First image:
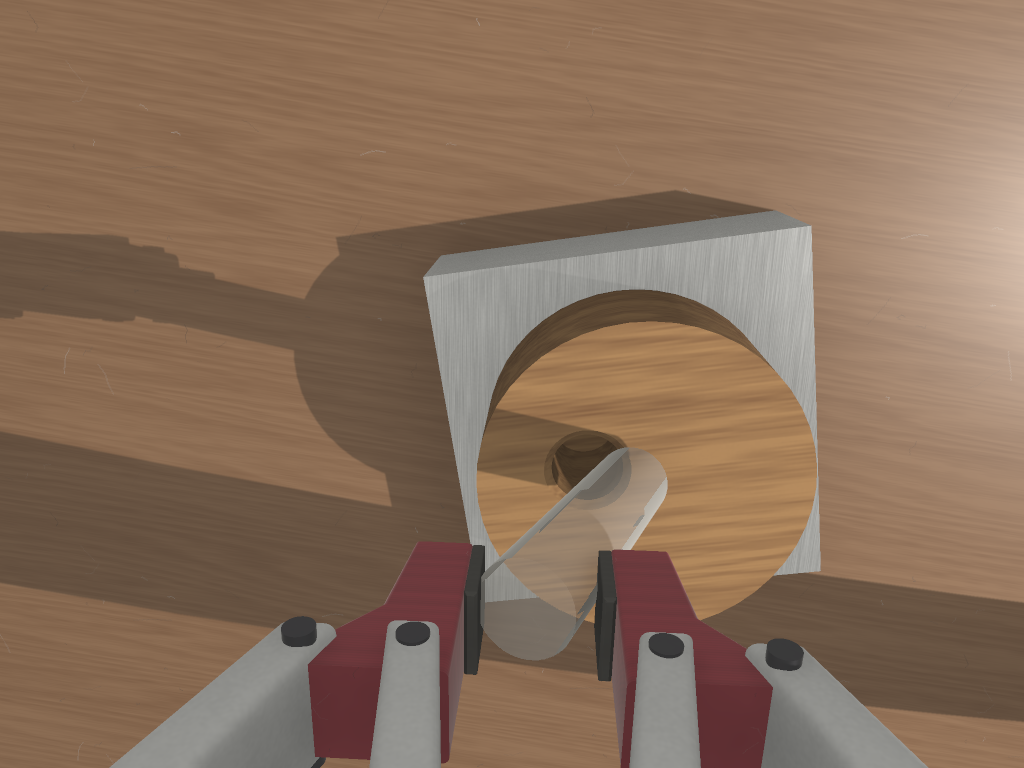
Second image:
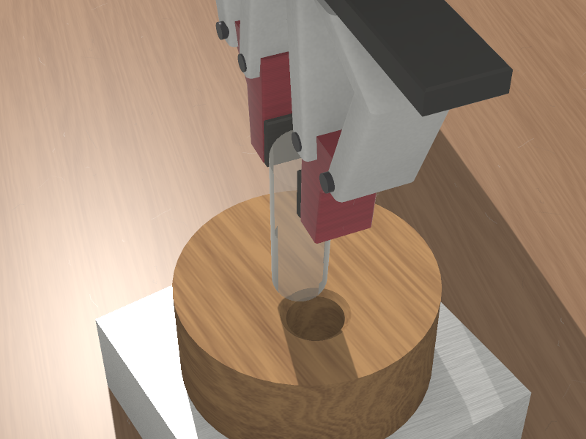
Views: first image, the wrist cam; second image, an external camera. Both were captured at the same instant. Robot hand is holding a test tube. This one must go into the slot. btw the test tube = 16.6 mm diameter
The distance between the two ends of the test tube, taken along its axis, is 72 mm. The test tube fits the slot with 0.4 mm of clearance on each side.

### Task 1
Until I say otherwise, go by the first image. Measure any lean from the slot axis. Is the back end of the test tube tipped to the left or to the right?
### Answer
left
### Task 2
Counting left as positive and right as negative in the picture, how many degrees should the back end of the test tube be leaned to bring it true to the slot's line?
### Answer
-17.0°
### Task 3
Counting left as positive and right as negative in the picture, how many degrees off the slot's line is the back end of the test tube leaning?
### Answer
17.0°
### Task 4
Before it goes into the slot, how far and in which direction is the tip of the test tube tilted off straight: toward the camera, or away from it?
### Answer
11.2° away from the camera
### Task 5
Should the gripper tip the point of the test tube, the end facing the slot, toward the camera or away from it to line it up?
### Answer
Toward the camera
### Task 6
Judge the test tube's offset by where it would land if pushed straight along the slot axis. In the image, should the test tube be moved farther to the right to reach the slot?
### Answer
No
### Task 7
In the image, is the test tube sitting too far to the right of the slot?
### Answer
Yes
